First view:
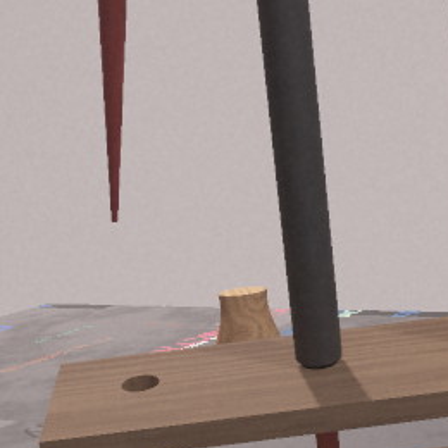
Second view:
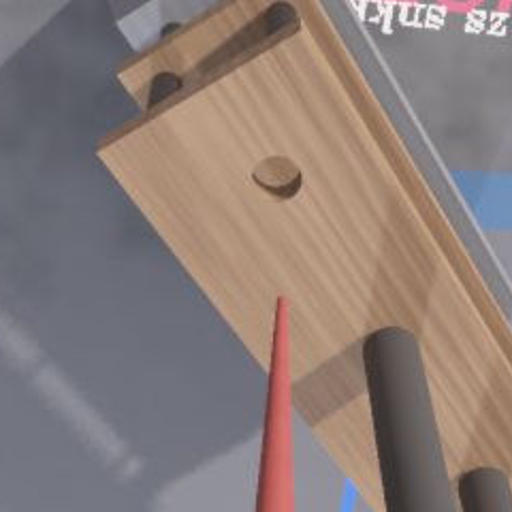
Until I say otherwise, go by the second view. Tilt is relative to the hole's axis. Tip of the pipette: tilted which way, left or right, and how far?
3° to the right

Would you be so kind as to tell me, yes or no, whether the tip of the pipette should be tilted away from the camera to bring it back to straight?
Yes

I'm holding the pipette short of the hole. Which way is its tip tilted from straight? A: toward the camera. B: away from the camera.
A

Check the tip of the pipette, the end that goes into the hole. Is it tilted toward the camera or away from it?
Toward the camera
